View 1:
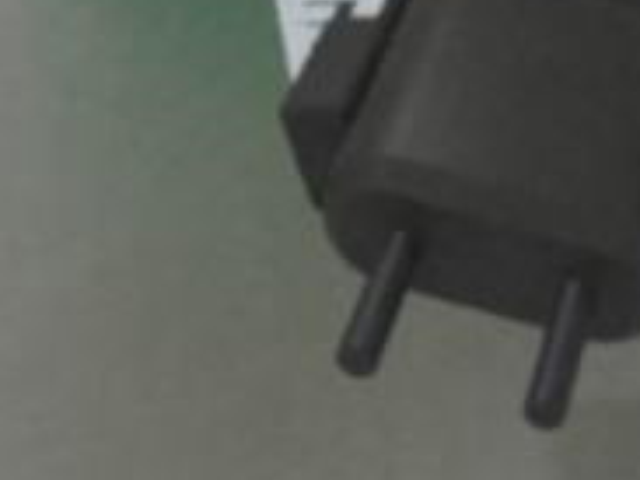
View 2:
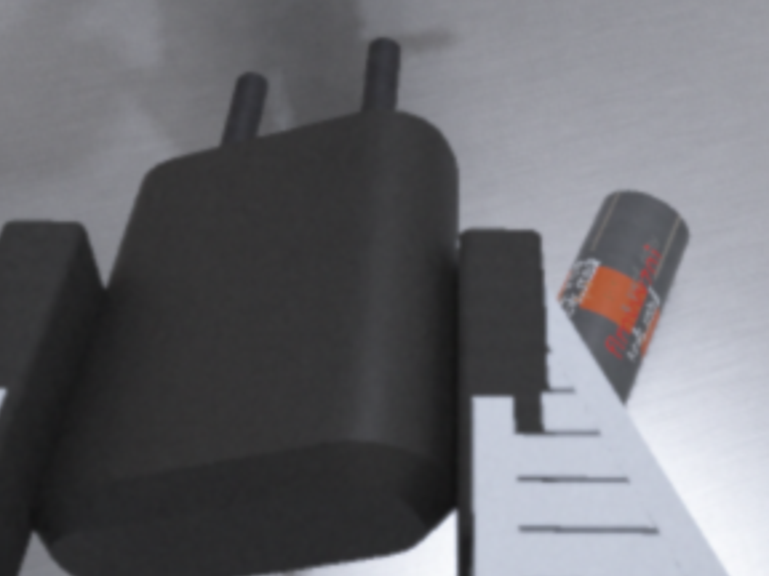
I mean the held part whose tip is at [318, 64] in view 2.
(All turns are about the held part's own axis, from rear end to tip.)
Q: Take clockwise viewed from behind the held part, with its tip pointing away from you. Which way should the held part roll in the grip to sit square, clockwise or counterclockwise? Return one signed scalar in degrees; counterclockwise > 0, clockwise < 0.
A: -20
